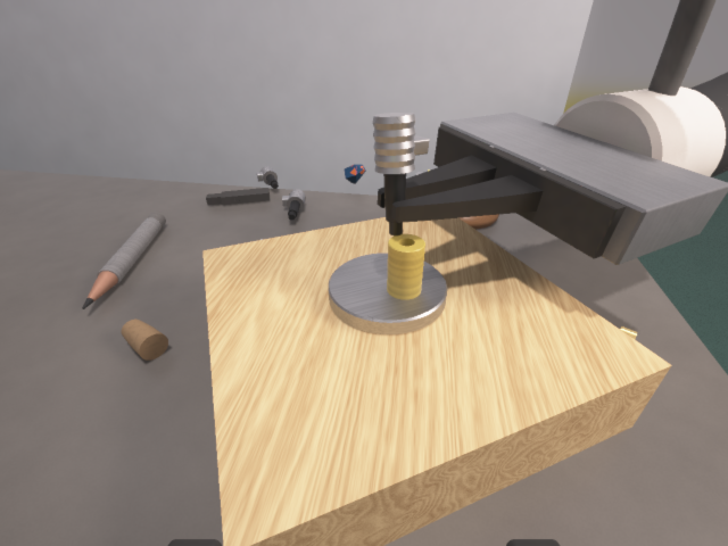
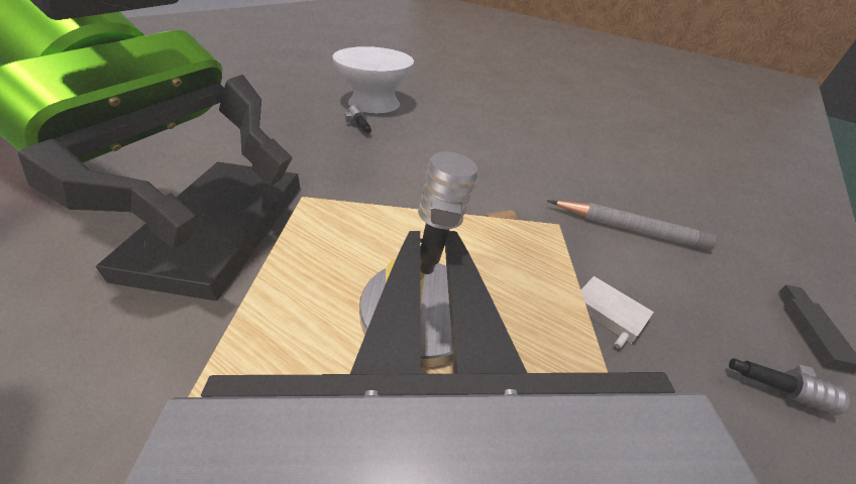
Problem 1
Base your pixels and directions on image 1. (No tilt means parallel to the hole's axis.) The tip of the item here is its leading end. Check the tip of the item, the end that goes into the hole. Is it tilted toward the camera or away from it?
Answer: Toward the camera

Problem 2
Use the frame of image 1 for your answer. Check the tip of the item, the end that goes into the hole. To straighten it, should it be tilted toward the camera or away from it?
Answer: Away from it

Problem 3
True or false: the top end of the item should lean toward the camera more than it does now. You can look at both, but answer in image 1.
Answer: True

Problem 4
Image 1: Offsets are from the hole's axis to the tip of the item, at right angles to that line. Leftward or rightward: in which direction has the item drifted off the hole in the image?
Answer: Leftward

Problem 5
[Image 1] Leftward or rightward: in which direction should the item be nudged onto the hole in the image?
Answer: Rightward

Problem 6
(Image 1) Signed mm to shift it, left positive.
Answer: -5.0 mm

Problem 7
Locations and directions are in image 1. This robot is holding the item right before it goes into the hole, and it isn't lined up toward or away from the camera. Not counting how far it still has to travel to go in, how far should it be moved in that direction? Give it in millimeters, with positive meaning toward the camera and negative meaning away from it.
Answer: +7.1 mm

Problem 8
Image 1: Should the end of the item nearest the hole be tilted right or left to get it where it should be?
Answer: left

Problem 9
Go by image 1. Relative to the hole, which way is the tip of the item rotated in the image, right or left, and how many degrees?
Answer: Right, 3 degrees

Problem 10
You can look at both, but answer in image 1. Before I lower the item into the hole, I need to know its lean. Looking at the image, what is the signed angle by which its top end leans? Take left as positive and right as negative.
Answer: 3°
